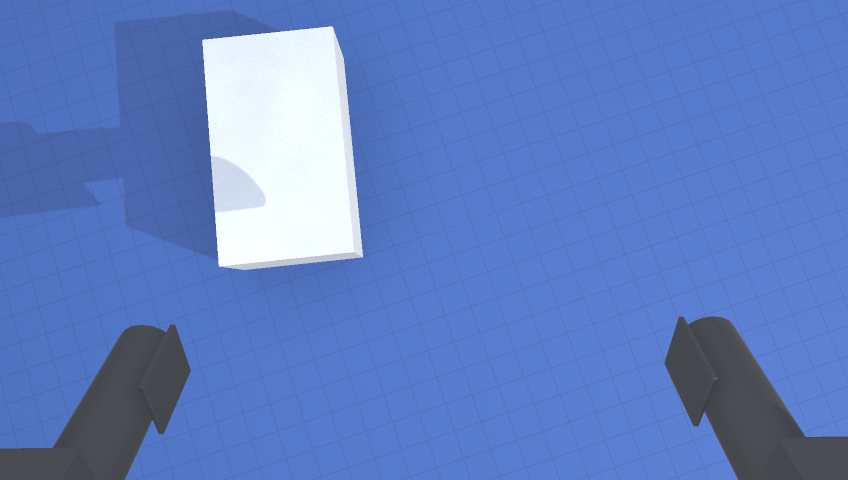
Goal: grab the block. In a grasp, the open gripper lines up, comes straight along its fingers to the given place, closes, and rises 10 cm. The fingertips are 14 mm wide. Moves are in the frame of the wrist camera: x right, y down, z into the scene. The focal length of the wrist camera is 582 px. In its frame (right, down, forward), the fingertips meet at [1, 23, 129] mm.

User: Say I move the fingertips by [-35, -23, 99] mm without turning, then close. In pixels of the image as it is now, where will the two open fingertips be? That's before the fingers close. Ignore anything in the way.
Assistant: [198, 241] and [473, 237]

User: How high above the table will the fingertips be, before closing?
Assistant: 11 mm

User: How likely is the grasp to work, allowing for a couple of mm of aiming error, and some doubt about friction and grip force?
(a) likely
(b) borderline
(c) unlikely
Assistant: a

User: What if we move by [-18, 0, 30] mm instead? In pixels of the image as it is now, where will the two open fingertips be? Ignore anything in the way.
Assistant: [163, 327] and [559, 321]

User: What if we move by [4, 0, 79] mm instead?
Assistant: [285, 306] and [587, 302]

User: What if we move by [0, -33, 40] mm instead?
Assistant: [240, 209] and [612, 203]

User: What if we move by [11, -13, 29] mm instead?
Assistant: [269, 278] and [667, 272]

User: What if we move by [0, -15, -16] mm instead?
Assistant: [150, 286] and [705, 277]

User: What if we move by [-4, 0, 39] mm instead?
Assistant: [224, 322] and [599, 317]

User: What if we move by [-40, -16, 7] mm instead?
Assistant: [26, 271] and [487, 264]

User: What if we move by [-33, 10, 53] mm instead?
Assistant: [149, 349] and [494, 343]
